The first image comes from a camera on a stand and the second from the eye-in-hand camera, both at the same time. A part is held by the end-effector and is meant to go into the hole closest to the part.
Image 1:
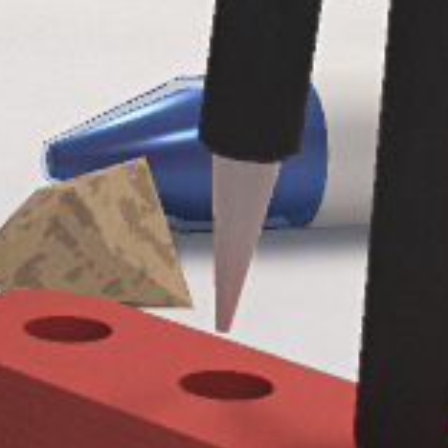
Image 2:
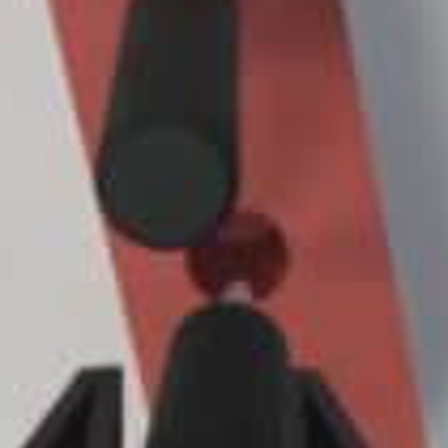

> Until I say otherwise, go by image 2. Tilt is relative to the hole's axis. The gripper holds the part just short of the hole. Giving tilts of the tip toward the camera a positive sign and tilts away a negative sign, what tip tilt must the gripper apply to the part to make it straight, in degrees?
+3°
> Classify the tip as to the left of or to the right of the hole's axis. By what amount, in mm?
right, 0.3 mm
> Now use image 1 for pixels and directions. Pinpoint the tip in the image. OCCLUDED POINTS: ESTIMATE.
[222, 330]
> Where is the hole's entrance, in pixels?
[226, 385]
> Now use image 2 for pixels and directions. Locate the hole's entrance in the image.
[237, 258]
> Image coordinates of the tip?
[240, 287]
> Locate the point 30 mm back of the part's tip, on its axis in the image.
[222, 396]
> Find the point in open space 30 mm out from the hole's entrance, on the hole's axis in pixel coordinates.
[236, 375]
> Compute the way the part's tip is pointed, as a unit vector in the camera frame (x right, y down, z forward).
[0.05, -0.37, 0.93]
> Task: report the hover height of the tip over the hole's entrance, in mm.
5.9 mm
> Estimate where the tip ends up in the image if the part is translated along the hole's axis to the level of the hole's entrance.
[240, 267]
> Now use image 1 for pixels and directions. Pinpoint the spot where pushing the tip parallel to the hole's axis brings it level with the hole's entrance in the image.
[218, 383]
